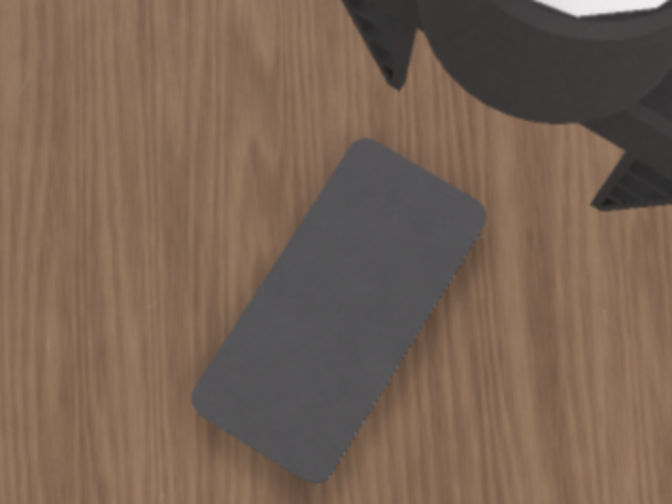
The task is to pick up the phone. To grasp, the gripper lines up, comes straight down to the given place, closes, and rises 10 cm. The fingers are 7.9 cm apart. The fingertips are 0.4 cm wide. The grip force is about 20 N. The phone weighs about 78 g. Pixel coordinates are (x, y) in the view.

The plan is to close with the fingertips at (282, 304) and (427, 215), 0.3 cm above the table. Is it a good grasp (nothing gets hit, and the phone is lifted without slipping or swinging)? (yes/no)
no
